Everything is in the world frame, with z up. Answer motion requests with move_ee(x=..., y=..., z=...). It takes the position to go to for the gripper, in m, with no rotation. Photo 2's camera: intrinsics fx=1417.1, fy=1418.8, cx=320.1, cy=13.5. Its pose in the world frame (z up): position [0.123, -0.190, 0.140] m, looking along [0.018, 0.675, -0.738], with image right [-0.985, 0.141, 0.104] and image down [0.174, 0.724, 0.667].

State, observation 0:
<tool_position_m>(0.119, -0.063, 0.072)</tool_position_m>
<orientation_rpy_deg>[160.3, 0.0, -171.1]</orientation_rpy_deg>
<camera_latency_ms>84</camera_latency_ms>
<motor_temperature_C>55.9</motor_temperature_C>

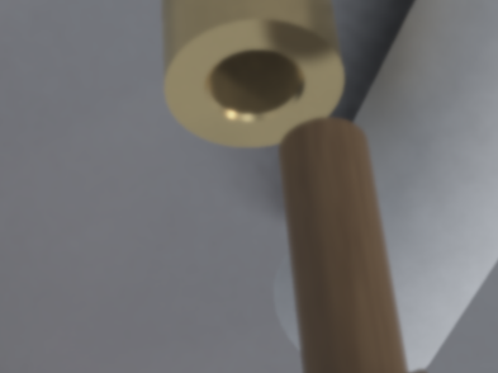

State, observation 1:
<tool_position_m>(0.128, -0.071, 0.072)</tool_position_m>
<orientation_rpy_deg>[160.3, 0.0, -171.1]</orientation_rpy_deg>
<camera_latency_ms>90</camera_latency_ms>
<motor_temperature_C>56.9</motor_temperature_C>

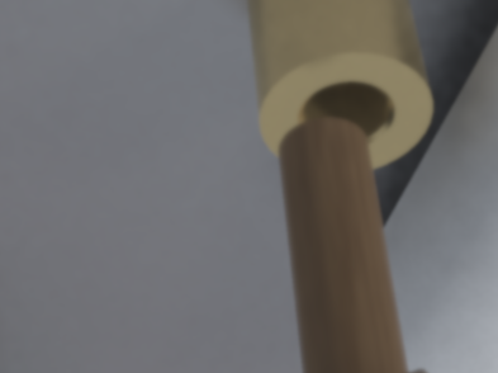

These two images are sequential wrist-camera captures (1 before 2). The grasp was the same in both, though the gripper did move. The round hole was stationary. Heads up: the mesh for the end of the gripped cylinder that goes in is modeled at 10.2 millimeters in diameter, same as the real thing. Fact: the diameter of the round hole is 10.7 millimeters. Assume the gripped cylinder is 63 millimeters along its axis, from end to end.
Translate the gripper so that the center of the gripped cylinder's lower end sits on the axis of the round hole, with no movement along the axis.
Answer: move_ee(x=0.125, y=-0.065, z=0.072)
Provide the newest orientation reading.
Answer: [160.3, 0.0, -171.1]
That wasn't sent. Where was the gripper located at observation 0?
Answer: (0.119, -0.063, 0.072)
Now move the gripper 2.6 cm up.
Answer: move_ee(x=0.128, y=-0.071, z=0.098)
